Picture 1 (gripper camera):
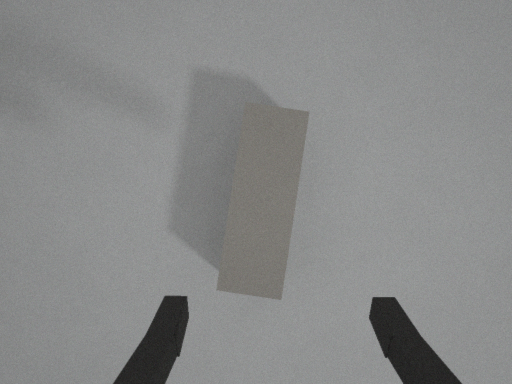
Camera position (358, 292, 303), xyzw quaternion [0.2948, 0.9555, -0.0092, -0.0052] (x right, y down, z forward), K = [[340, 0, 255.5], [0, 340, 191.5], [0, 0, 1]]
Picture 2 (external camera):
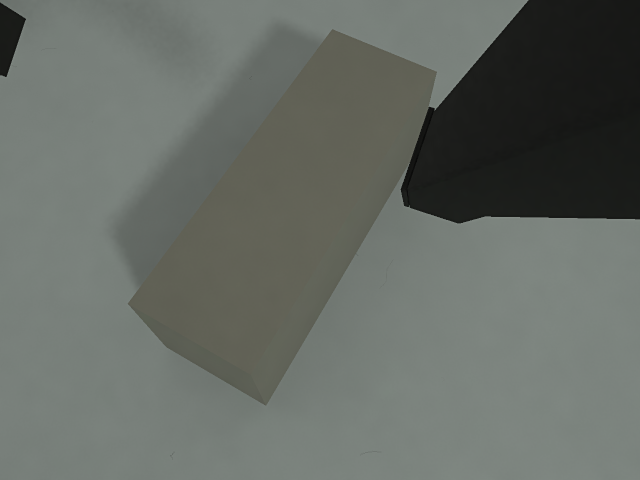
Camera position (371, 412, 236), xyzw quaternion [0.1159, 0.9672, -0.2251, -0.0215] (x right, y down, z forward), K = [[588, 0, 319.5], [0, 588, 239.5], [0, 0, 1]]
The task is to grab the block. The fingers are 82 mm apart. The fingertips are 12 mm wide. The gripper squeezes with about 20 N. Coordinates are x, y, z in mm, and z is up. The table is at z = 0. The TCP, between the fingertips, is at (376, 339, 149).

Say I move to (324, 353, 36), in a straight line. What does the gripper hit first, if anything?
The block

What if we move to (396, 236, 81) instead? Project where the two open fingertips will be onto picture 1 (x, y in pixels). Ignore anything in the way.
(94, 160) and (219, 161)

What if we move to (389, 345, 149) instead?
(173, 333) and (355, 334)

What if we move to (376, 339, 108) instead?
(202, 283) and (345, 284)

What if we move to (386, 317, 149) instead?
(143, 279) and (325, 280)

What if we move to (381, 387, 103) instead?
(243, 354) and (383, 354)

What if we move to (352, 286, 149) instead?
(168, 178) and (348, 180)

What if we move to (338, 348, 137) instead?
(268, 269) and (436, 270)
